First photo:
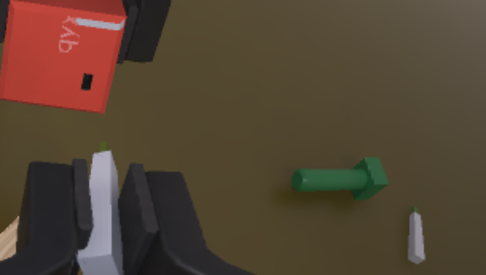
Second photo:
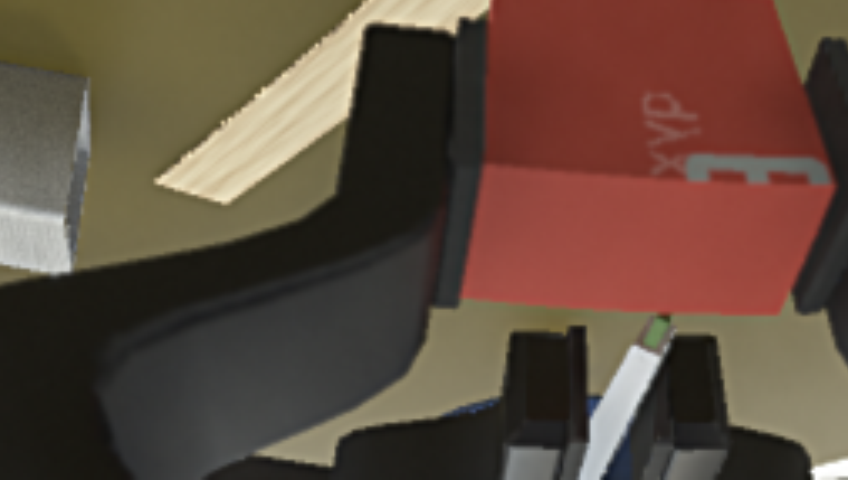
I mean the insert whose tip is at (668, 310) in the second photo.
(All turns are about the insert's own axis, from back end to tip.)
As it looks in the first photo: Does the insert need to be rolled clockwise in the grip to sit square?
yes
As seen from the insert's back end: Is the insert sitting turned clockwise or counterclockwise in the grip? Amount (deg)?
27° counterclockwise
